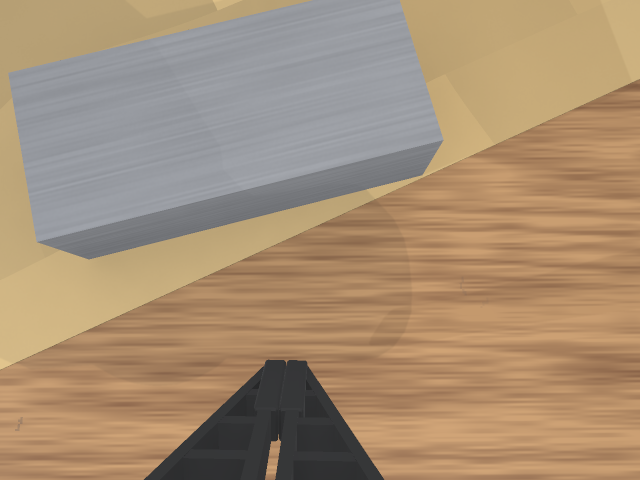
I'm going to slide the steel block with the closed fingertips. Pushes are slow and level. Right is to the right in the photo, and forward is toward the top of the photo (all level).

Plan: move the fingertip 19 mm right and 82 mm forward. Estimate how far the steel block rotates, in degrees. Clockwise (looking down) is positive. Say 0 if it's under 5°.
-29
